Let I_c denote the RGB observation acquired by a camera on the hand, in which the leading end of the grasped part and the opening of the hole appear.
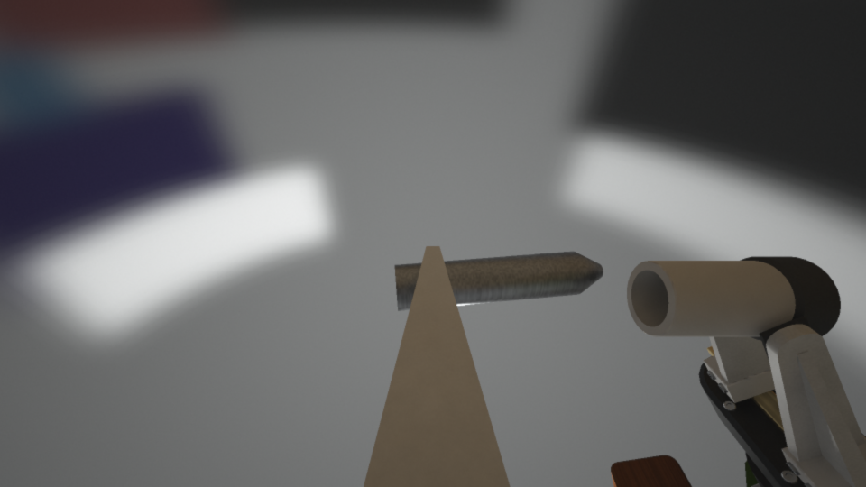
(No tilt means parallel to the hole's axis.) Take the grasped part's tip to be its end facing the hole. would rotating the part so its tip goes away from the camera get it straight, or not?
no

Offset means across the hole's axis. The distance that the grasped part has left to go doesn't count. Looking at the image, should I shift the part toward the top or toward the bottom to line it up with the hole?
Shift it toward the bottom of the image.

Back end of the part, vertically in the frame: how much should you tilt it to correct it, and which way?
5°, up

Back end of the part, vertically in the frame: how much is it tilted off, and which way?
5°, down

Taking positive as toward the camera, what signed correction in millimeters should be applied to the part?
+10.1 mm

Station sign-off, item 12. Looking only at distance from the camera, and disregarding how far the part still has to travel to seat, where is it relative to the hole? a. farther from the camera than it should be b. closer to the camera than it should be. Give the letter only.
a
